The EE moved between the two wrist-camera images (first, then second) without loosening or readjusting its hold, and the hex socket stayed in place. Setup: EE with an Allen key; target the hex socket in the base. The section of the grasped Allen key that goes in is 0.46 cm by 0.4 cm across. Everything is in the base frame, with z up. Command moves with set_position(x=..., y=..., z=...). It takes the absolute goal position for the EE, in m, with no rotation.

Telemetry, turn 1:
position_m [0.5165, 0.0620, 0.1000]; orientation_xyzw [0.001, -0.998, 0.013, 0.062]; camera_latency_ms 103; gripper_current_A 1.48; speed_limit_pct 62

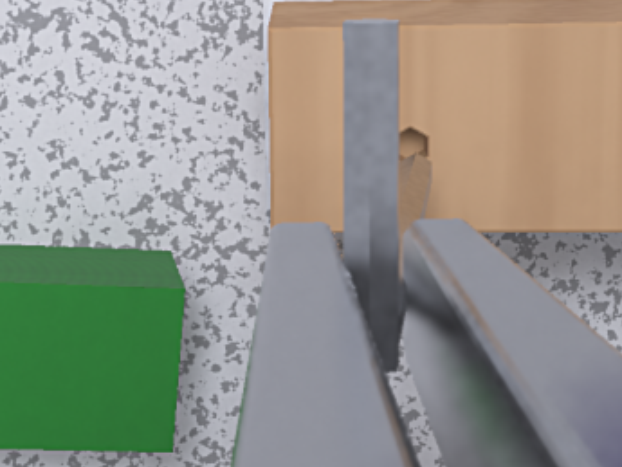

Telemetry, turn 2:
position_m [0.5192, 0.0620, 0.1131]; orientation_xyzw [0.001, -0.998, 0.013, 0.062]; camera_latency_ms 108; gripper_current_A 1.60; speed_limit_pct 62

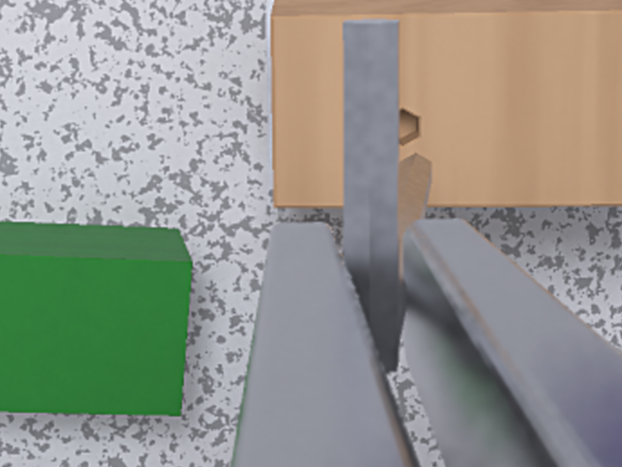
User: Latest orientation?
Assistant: [0.001, -0.998, 0.013, 0.062]

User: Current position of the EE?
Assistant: [0.5192, 0.0620, 0.1131]

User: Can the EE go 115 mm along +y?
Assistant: set_position(x=0.5192, y=0.1770, z=0.1131)
